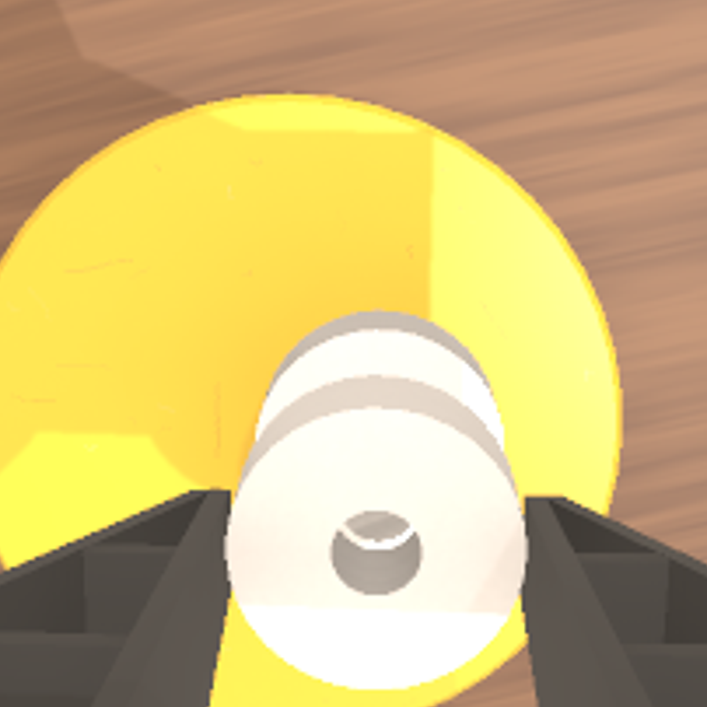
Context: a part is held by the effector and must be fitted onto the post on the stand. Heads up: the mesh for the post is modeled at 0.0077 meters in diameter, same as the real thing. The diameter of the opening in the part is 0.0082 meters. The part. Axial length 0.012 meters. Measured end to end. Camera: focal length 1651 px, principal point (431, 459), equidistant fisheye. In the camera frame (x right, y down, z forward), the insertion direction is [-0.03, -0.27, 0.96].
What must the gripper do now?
It's lined up and straight, so slide it straight on.

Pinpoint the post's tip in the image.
(378, 504)

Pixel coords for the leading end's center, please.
(377, 510)

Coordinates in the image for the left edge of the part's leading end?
(237, 507)

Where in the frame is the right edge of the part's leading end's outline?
(516, 512)

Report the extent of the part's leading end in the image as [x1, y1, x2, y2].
[237, 374, 517, 638]

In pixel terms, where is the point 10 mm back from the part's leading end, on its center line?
(376, 546)

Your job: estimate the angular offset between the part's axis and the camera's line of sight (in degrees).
19 deg

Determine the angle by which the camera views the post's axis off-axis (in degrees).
17 deg

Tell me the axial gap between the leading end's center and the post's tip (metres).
0.0015 m

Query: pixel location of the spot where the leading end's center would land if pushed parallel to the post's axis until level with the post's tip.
(377, 505)
